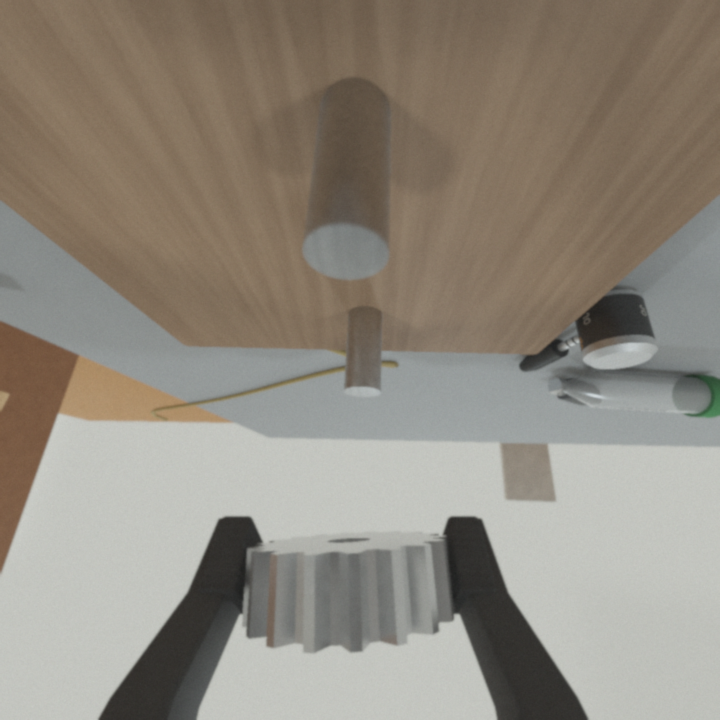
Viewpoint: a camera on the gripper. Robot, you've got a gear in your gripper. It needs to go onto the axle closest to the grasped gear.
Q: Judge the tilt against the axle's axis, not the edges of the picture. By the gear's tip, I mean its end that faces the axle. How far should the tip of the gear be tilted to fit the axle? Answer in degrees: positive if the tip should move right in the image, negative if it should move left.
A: +5°

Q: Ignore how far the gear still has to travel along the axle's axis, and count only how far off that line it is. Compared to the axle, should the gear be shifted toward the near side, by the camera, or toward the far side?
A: Toward the near side, 3.2 mm.

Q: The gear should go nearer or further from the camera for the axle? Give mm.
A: Nearer, 3.2 mm.

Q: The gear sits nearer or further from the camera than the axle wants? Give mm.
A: Further, 3.2 mm.

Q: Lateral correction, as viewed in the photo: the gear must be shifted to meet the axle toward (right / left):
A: Right
